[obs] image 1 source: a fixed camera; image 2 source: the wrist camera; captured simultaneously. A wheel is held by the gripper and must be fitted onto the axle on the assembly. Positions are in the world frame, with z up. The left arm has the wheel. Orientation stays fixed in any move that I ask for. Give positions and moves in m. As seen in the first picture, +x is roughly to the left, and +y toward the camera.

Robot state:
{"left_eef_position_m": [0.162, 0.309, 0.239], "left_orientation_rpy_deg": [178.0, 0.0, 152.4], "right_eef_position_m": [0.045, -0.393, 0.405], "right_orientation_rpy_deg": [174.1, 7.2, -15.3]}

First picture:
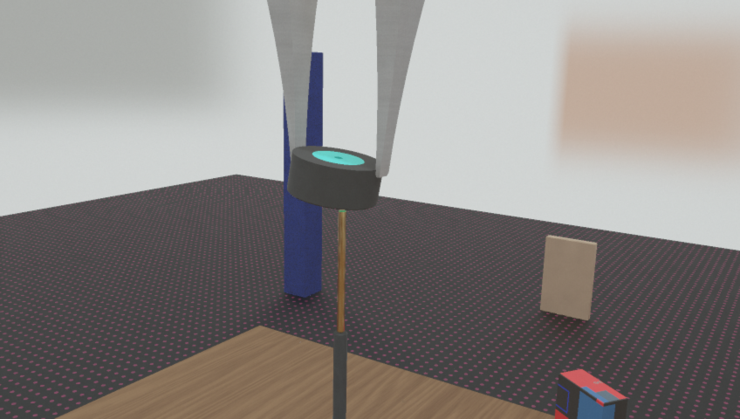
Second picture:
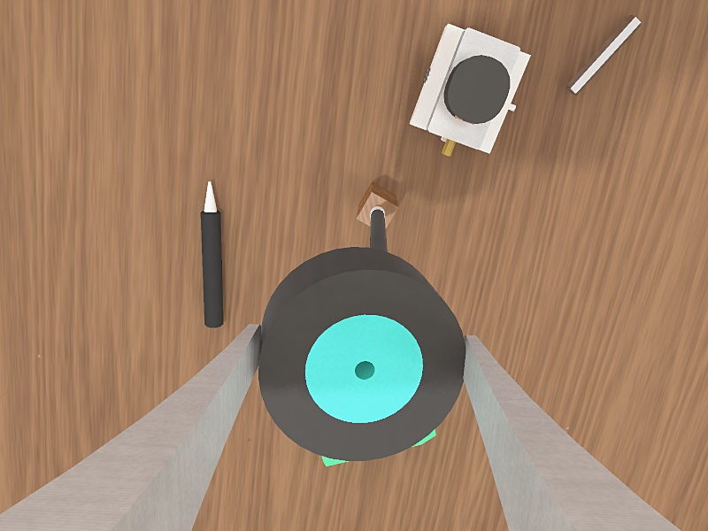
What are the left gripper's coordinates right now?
[0.162, 0.309, 0.239]
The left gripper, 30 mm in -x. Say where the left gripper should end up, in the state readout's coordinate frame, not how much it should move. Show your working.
Now at [0.162, 0.309, 0.239]
Move by [-0.030, 0.000, 0.000]
x: 0.162 - 0.030 = 0.132
y: 0.309 + 0.000 = 0.309
z: 0.239 + 0.000 = 0.239
So: [0.132, 0.309, 0.239]
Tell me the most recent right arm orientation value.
[174.1, 7.2, -15.3]
